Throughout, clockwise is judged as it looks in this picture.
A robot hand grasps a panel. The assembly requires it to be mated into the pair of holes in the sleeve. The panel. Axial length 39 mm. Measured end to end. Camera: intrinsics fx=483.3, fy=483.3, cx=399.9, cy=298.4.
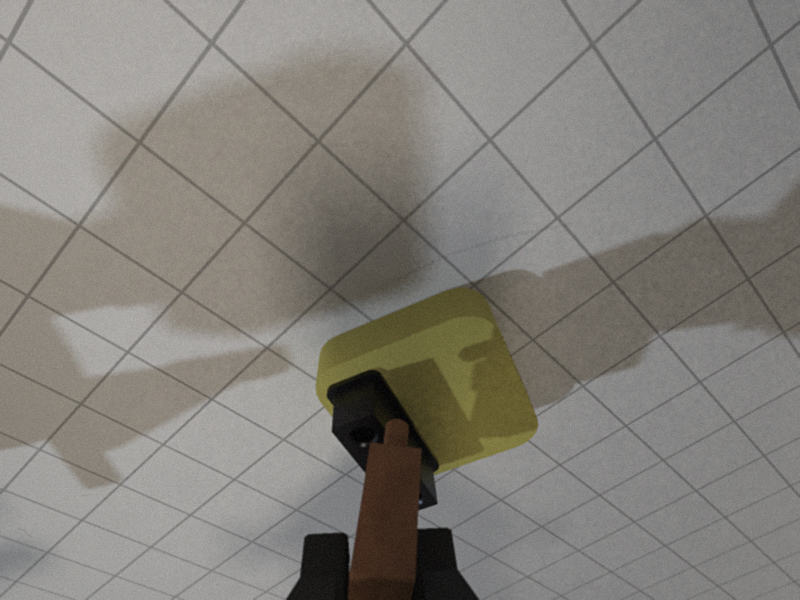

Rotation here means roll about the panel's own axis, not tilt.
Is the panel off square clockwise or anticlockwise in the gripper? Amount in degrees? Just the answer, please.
4.6 degrees clockwise
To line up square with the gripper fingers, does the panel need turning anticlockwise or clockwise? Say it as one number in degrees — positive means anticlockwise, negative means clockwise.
4.6
